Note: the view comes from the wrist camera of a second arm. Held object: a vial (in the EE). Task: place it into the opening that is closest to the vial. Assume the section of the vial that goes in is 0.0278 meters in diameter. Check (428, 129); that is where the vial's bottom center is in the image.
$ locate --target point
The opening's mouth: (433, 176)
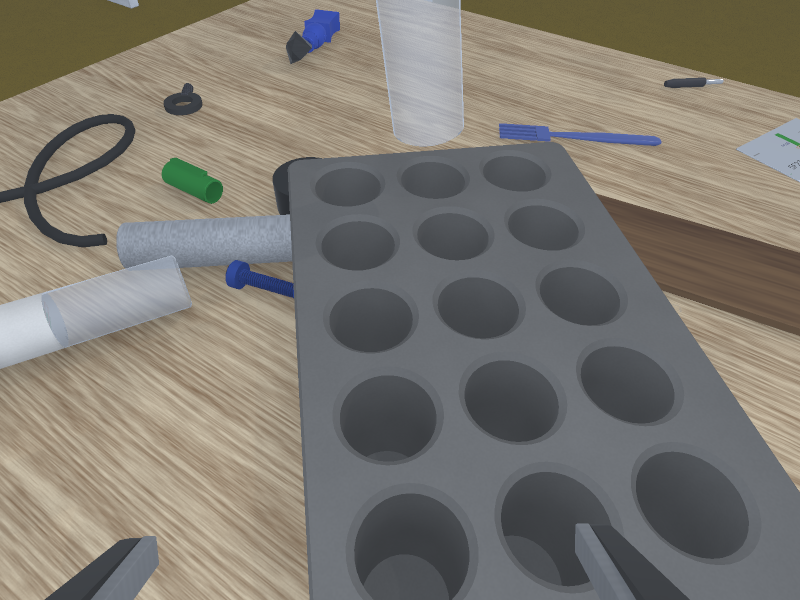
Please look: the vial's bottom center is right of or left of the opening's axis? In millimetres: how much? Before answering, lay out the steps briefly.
Bottom at (428, 129), opening at (433, 176)
Gap along the axis ≈ 26.9 mm
Pushed straight in, it lands at (424, 186)
Its miss has a component of 7.9 px left
Scale that way ≈ 2.29 px/mm
Offset = 7.9 / 2.29 = 3.4 mm
Answer: 3.4 mm left

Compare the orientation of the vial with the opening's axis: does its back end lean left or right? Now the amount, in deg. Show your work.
Bottom at (428, 129)
30 mm back along its center line: (422, 51)
If it were straight, that would be at (434, 52)
The difference has a component of 12.0 px left
At about 2.83 px/mm, that's 12.0 / 2.83 = 4.2 mm
Its back end leans asin(4.2 / 30) = 8° that way, so its bottom points right
Answer: 8 deg left

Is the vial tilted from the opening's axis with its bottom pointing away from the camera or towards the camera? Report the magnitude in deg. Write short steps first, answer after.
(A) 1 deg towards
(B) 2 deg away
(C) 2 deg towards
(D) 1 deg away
If it were straight, the vial would be seen about 60° from end-on
It's seen about 62° from end-on
Its back end leans 62 - 60 = 2° away from the camera, so its bottom points towards the camera
Answer: C

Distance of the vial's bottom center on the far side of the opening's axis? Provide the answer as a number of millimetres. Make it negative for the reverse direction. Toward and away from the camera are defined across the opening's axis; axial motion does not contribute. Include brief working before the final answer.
Bottom at (428, 129), opening at (433, 176)
Gap along the axis ≈ 26.9 mm
Pushed straight in, it lands at (424, 186)
Its miss has a component of 10.7 px towards the camera
Scale that way ≈ 1.35 px/mm
Offset = 10.7 / 1.35 = 7.9 mm
Answer: -7.9

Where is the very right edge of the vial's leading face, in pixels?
(460, 127)

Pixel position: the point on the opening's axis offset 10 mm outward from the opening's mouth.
(434, 156)

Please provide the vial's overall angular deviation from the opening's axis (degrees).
8
